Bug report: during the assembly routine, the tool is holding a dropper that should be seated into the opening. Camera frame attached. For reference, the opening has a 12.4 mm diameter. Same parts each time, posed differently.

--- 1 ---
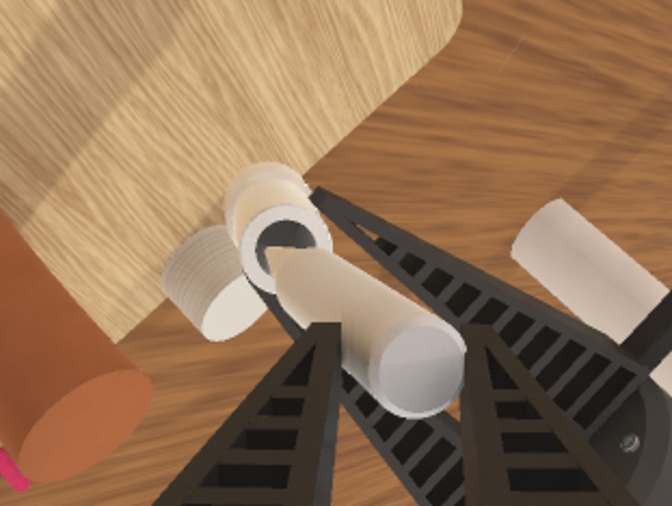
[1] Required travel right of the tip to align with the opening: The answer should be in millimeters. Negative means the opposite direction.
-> 3.4
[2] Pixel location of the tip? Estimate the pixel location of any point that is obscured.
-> (270, 251)
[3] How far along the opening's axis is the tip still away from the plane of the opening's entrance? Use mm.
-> Hard to tell from nearly end-on: roughly 0 to 13 mm. A side view would settle it.

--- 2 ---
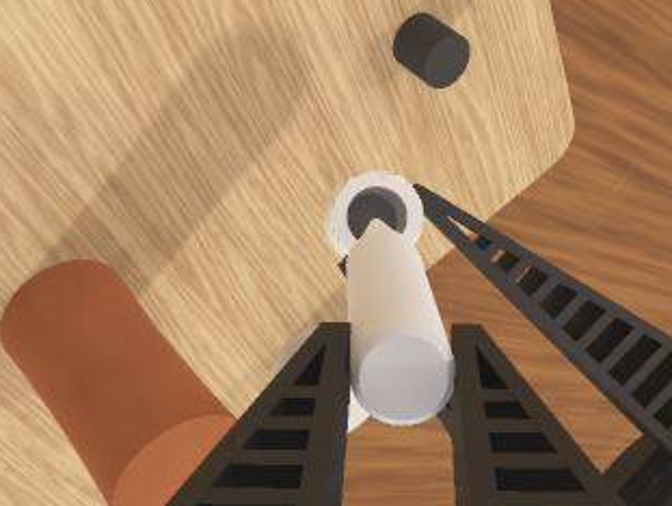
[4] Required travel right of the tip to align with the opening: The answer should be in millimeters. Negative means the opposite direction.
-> 0.4
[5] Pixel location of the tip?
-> (375, 223)
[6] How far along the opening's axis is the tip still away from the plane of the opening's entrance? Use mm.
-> Hard to tell from nearly end-on: roughly 0 to 13 mm. A side view would settle it.

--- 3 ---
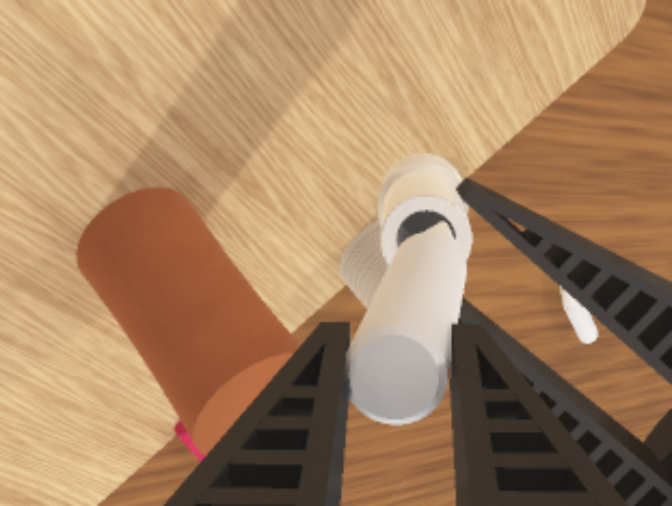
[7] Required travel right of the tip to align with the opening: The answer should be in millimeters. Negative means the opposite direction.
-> -3.2
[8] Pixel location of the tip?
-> (442, 227)
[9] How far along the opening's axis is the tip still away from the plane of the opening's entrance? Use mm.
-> Hard to tell from nearly end-on: roughly 0 to 15 mm. A side view would settle it.
